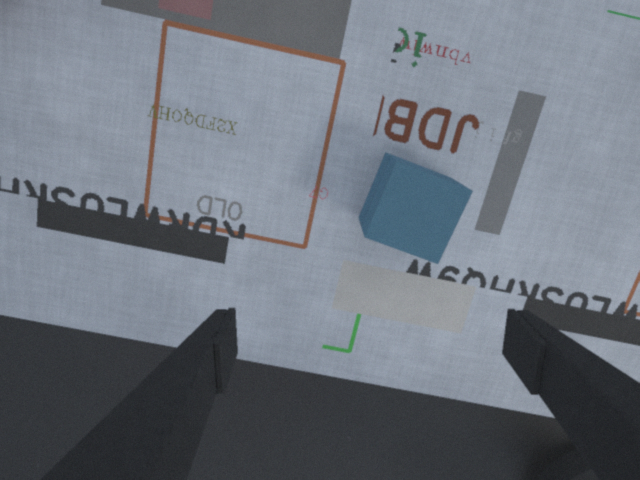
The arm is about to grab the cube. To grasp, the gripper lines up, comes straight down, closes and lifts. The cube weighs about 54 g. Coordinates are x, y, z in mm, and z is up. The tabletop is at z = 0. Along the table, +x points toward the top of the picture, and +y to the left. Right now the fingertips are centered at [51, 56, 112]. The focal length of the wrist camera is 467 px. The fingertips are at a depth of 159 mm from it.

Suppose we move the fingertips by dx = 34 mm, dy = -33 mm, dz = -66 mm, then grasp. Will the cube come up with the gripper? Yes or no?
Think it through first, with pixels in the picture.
Open fingertips: [330, 195] and [531, 195]
Their height above the table: 46 mm
Way in: clear.
Between the pads: nothing. They close 7 mm short of it.
Answer: No
